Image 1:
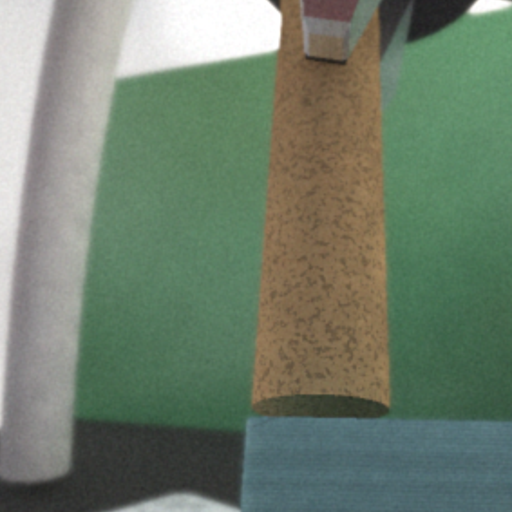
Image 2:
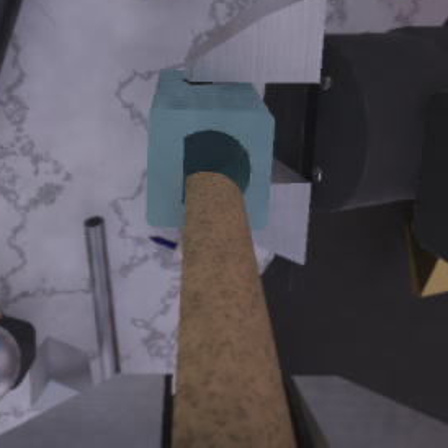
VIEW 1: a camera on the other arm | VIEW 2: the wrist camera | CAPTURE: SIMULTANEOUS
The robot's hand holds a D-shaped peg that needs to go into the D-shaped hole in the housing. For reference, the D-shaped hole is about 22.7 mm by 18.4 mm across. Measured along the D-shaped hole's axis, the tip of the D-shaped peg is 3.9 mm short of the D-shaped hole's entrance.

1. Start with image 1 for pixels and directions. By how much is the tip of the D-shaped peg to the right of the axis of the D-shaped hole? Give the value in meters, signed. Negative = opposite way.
-0.0084

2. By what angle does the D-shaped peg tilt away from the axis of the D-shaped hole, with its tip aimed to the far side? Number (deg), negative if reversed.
-1.5
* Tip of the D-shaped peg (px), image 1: (320, 410)
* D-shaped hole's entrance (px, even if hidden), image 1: (379, 438)
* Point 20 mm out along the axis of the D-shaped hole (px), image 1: (377, 306)
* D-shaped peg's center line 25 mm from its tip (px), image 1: (324, 257)
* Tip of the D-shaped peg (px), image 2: (206, 207)
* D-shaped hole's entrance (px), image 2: (209, 171)
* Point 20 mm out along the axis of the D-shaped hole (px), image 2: (213, 206)
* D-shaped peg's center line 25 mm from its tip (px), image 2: (209, 263)
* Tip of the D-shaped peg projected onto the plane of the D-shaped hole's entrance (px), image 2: (206, 200)
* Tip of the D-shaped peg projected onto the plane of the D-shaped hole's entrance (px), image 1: (320, 438)
